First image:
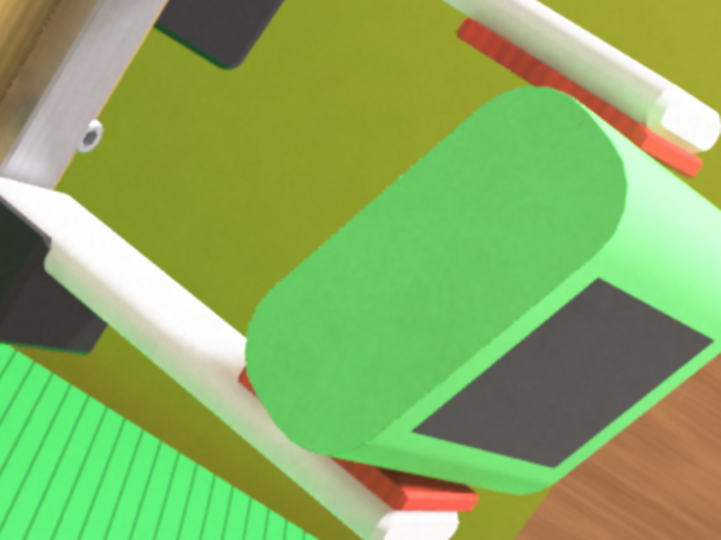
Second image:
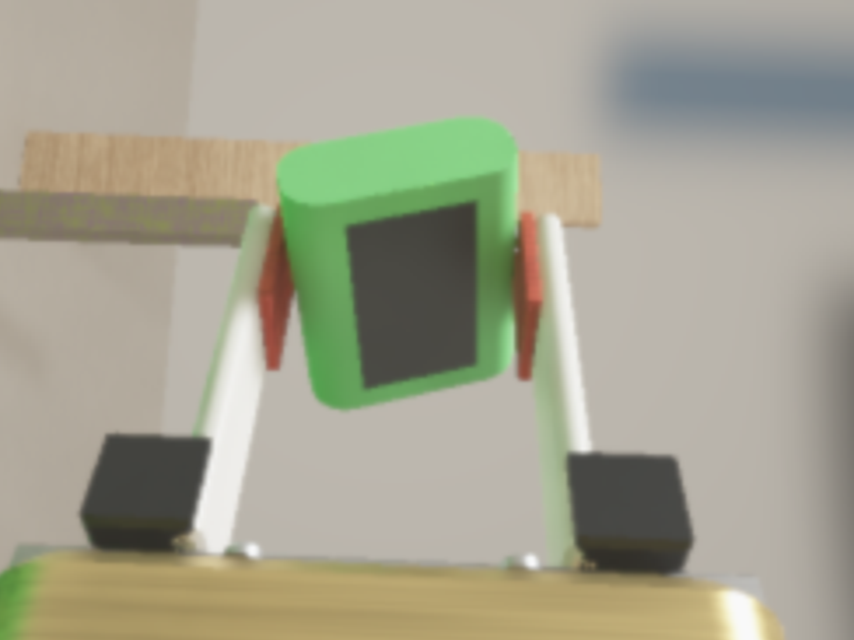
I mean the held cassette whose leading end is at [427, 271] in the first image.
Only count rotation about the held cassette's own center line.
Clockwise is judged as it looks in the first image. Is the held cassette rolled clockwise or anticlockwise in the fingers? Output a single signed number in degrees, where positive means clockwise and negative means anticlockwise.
+16.5
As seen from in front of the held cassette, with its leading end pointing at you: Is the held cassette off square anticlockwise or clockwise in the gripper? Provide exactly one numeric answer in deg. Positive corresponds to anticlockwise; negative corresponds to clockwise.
-16.5
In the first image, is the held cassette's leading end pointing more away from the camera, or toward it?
toward
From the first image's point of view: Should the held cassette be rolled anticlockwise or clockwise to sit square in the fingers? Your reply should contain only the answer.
anticlockwise
